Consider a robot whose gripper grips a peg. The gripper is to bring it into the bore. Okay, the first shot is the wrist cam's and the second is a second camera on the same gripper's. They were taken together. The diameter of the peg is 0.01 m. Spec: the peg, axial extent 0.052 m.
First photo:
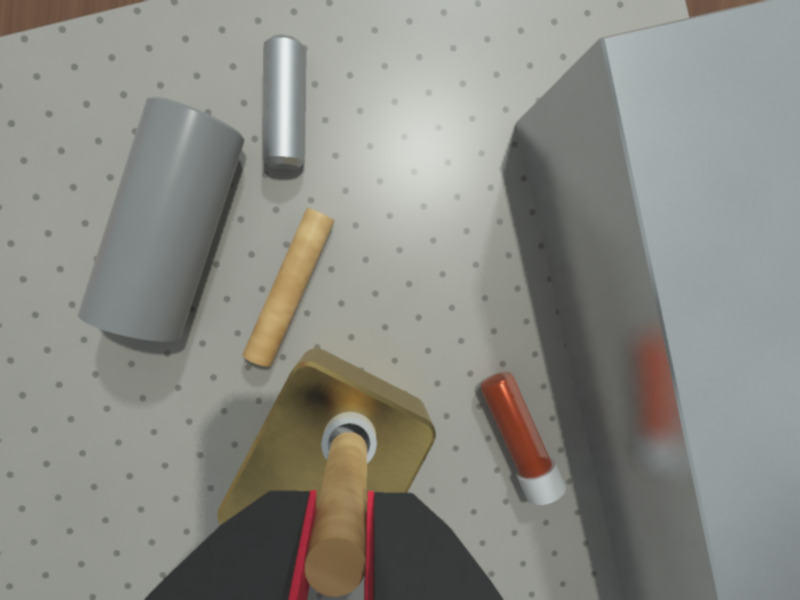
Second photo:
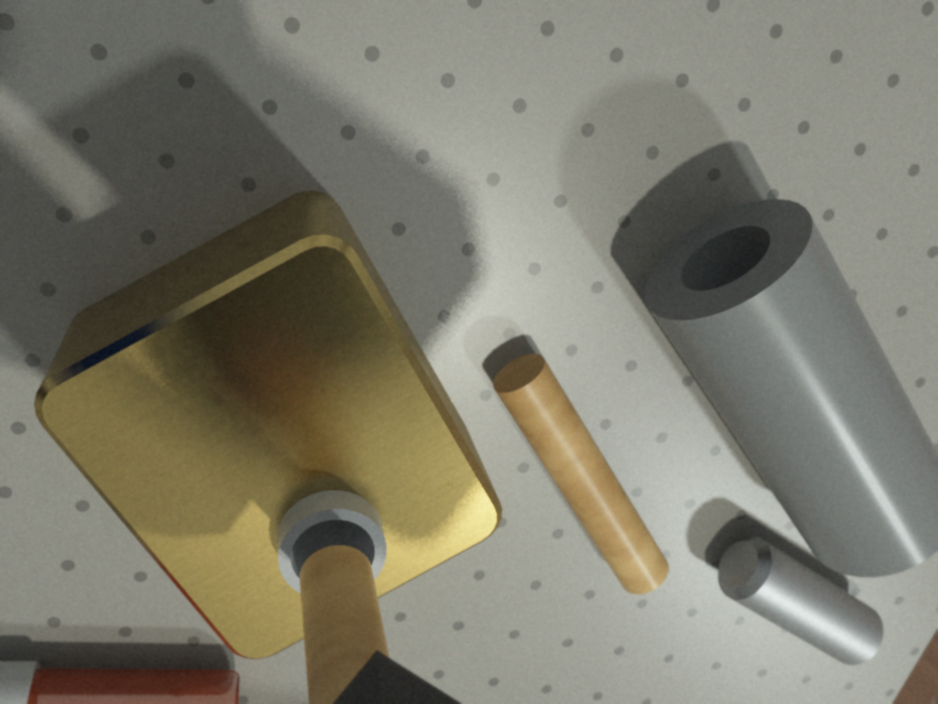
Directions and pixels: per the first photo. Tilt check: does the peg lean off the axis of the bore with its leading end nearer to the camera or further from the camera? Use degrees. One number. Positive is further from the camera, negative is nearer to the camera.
0
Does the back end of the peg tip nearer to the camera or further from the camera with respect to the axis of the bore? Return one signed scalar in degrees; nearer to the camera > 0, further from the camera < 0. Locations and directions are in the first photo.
0
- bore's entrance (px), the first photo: [349, 444]
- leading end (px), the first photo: [348, 450]
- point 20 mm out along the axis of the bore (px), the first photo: [346, 473]
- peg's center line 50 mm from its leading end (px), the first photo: [336, 558]
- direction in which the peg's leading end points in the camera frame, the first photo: [-0.07, -0.06, 1.00]
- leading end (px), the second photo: [336, 576]
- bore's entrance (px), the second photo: [333, 555]
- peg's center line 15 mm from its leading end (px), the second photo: [346, 648]
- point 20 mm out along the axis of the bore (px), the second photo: [345, 649]
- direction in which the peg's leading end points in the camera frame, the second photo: [-0.21, -0.38, 0.90]
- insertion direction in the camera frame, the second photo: [-0.21, -0.38, 0.90]
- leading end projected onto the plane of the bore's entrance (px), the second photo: [333, 555]
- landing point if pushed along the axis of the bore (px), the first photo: [349, 444]
